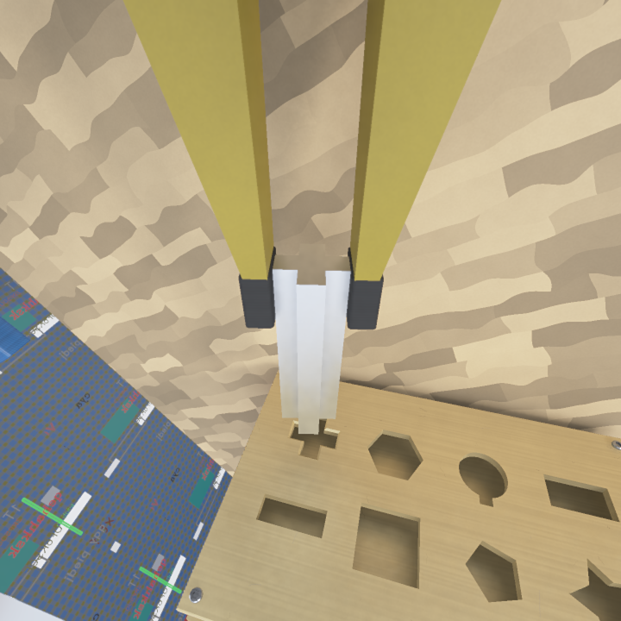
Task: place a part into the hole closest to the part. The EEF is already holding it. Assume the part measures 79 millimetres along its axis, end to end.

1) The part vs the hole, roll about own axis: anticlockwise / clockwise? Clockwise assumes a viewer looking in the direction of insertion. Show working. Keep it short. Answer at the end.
Across its tip, its midline runs from (282, 409) to (335, 410)
Matched to the hole, that would run from (284, 404) to (334, 416)
So it's rolled about 13° anticlockwise
=> anticlockwise

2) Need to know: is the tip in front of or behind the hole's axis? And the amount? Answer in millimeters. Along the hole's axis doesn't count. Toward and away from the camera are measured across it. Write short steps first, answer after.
Tip at (309, 410), hole at (314, 434)
Gap along the axis ≈ 30.5 mm
Pushed straight in, it lands at (308, 445)
Its miss has a component of 10.9 px toward the viewer
Scale that way ≈ 1.77 px/mm
Offset = 10.9 / 1.77 = 6.2 mm
=> in front, 6.2 mm
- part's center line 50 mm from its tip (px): (310, 330)
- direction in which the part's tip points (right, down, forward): [-0.01, 0.77, 0.64]
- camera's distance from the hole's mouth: 19.8 cm
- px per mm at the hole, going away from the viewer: 1.7
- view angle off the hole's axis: 31°
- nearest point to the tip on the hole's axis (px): (314, 399)
